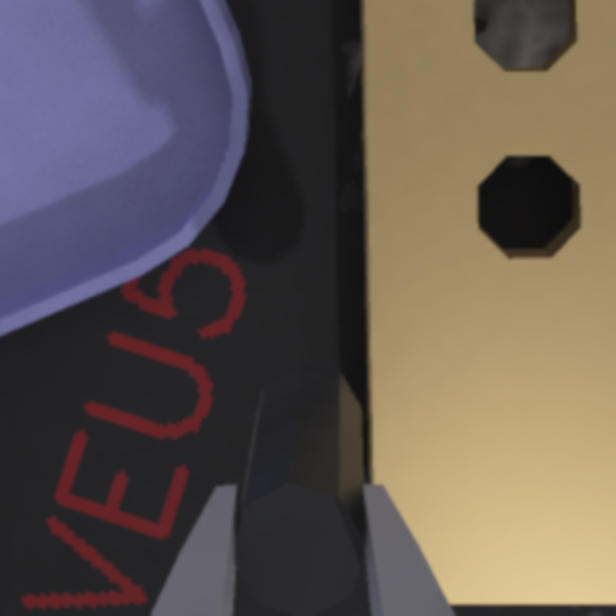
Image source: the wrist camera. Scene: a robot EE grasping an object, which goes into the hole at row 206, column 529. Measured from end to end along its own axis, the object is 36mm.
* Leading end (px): [308, 413]
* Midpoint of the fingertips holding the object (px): [300, 504]
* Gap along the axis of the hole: 9.7 mm
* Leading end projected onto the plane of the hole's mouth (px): [307, 386]
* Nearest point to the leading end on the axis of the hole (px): [542, 223]
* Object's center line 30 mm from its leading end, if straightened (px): [309, 521]
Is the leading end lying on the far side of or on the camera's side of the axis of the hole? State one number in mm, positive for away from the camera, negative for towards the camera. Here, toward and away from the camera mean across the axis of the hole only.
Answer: +17.7
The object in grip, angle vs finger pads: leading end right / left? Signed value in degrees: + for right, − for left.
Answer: +3
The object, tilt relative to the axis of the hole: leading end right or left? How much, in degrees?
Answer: Right, 2°
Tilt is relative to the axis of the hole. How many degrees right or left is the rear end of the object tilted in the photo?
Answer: 2° left.
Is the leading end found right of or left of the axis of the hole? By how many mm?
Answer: Left, 43.8 mm
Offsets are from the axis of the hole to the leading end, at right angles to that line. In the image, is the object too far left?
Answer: Yes
